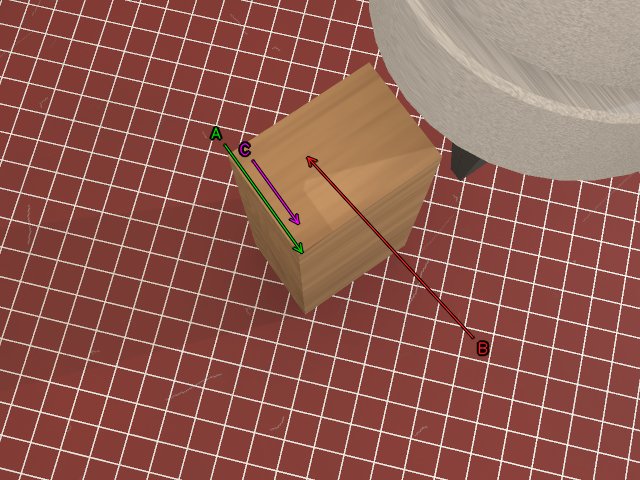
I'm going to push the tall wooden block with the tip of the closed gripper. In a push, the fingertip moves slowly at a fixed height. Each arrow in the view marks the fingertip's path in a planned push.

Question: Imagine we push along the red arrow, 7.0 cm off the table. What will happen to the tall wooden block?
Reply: It starts to tip over.
